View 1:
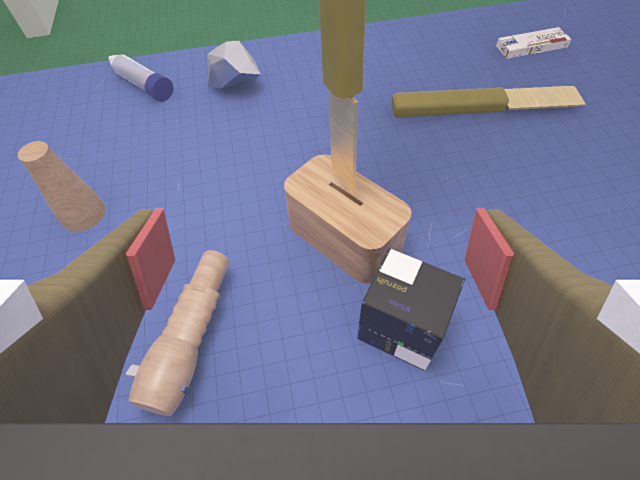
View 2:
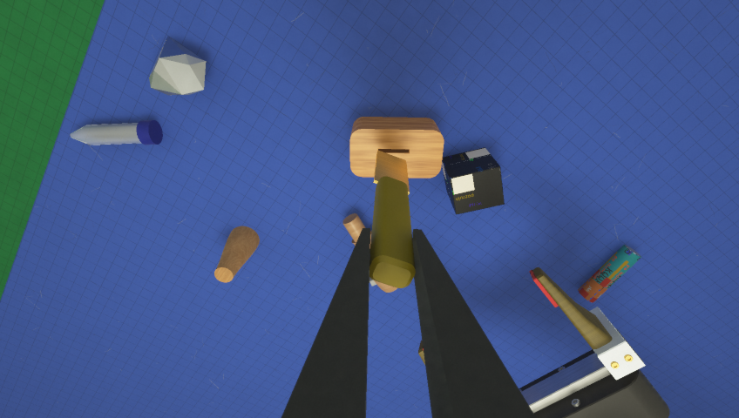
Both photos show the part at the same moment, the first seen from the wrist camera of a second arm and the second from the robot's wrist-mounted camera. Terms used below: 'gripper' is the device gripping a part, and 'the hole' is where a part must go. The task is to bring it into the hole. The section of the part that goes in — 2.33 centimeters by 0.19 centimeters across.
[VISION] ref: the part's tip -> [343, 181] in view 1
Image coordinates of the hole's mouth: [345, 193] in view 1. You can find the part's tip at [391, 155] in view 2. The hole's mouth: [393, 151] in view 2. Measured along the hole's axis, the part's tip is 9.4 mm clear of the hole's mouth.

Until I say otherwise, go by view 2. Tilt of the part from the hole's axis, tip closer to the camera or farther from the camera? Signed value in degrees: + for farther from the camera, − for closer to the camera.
0.6

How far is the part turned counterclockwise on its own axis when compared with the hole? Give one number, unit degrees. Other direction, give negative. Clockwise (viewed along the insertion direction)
-19.0

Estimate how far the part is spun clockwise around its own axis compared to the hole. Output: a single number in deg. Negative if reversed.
19.0

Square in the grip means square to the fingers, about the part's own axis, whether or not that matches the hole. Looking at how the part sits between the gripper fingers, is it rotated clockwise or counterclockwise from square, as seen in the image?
Clockwise

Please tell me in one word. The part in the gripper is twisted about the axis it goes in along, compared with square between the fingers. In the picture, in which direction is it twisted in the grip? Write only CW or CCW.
CW

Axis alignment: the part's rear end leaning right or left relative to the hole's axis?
left

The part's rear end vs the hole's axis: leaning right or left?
left

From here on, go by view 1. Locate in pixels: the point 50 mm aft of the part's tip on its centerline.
[342, 107]

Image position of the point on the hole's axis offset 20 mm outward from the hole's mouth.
[346, 169]

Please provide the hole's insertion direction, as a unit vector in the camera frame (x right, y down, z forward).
[0.03, 0.56, 0.83]

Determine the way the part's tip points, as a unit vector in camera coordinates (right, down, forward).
[0.05, 0.58, 0.81]

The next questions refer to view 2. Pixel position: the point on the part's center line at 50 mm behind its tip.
[391, 181]

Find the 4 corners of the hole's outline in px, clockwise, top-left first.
[378, 149], [409, 149], [409, 153], [377, 152]

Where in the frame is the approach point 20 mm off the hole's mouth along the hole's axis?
[394, 159]

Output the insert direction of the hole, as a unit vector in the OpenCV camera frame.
[0.01, -0.46, 0.89]

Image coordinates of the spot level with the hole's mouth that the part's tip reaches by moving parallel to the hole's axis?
[391, 151]

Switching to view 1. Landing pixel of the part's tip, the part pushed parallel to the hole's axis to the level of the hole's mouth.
[342, 192]
